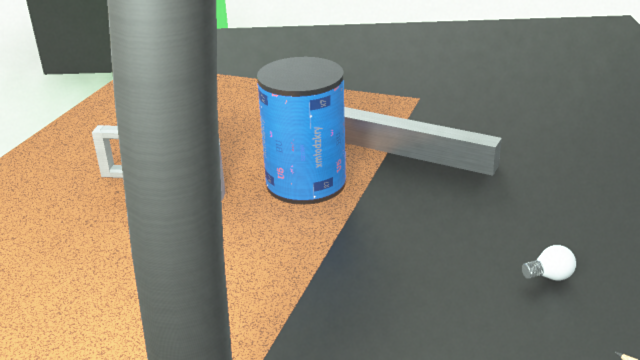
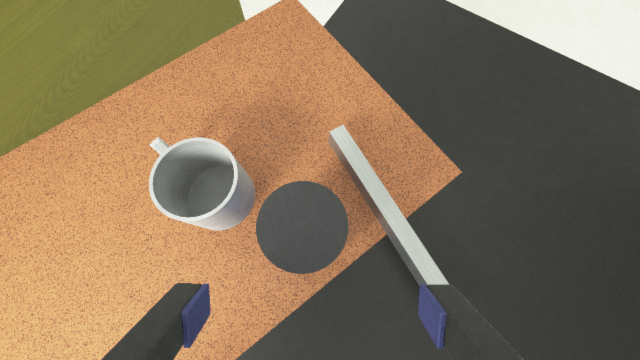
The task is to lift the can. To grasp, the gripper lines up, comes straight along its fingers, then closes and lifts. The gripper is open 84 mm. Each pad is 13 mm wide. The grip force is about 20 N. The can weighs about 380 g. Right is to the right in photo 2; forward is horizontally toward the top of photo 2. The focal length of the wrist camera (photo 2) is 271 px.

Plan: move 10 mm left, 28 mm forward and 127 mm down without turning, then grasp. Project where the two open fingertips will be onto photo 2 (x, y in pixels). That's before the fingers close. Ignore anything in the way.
(256, 245) and (352, 245)

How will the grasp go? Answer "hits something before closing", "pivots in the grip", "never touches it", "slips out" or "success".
success

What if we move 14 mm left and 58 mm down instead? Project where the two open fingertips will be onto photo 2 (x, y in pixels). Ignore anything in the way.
(222, 285) and (360, 286)

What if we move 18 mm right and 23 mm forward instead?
(259, 240) and (455, 241)

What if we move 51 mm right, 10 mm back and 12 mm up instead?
(339, 335) and (575, 335)

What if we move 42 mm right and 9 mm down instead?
(315, 295) and (506, 296)

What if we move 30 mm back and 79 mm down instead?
(250, 332) and (379, 332)

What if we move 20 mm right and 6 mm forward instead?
(260, 283) and (464, 284)

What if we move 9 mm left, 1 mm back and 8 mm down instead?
(195, 297) and (391, 298)

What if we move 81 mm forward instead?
(228, 118) and (401, 120)
